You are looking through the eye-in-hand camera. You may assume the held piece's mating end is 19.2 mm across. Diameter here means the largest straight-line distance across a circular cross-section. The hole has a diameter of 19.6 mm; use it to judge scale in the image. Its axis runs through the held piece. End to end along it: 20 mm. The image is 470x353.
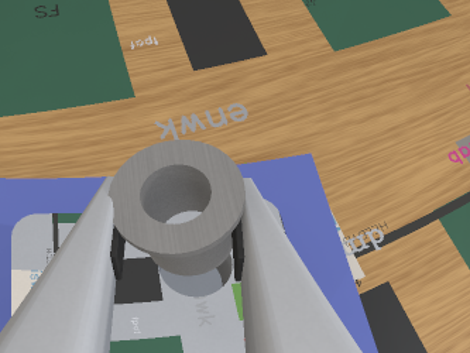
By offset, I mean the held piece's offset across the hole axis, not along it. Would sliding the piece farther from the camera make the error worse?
No
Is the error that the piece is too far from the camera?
No
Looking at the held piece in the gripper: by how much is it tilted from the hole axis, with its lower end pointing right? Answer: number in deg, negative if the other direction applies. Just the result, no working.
13
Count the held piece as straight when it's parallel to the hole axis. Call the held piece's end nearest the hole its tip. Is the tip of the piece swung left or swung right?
It's swung right.
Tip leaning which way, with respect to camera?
Toward the camera.
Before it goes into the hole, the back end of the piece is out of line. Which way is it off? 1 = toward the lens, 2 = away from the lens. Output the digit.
2
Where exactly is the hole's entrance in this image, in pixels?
(195, 263)
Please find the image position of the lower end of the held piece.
(190, 237)
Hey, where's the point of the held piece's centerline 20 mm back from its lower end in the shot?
(175, 193)
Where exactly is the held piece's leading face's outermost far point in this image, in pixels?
(200, 201)
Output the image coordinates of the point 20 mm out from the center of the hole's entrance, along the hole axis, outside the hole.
(201, 241)
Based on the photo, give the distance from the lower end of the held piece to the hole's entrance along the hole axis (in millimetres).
31 mm
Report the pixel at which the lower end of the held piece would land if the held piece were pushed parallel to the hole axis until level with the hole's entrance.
(182, 272)
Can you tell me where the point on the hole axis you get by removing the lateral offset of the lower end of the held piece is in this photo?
(206, 226)
